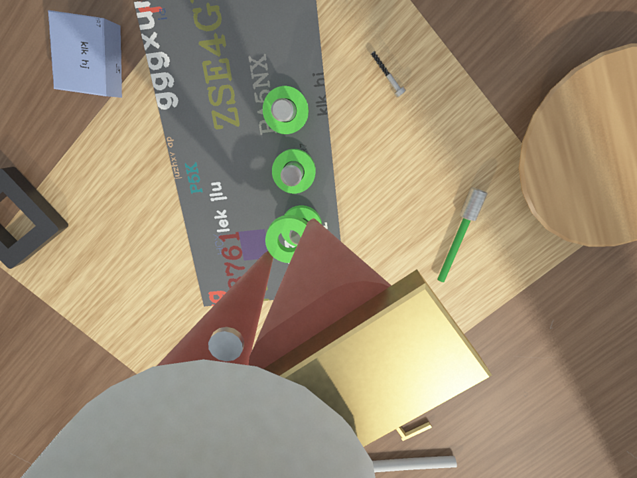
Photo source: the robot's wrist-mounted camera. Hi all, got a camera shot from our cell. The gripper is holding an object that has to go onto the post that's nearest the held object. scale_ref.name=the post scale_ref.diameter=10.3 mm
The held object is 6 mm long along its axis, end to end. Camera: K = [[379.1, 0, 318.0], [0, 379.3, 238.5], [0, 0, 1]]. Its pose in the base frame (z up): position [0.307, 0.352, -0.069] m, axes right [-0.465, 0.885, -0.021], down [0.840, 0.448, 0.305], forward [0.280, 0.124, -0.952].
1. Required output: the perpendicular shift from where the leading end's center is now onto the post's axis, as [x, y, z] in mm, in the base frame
[-0.1, 4.3, 0.0]

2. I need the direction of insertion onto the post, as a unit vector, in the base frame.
[0.00, 0.00, -1.00]

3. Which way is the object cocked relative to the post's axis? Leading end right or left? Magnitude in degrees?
left, 3 degrees

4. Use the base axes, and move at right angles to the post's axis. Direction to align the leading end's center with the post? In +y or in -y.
+y

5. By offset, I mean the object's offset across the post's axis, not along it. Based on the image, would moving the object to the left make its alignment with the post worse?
Yes

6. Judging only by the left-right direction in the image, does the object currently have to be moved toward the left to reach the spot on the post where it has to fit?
No

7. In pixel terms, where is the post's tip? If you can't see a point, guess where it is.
(299, 236)

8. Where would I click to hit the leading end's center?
(290, 236)

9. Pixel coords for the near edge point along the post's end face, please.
(301, 228)

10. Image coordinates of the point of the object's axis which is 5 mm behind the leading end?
(289, 240)

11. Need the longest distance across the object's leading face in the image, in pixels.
46 px

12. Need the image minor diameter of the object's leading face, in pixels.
43 px

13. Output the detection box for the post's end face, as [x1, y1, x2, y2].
[290, 227, 307, 243]

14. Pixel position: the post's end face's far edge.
(297, 243)

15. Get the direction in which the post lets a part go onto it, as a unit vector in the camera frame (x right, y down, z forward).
[0.02, -0.31, 0.95]

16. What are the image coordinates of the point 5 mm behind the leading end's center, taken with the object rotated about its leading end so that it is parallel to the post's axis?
(289, 240)

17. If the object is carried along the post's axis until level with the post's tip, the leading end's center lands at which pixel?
(291, 232)

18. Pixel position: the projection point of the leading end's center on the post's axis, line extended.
(298, 240)
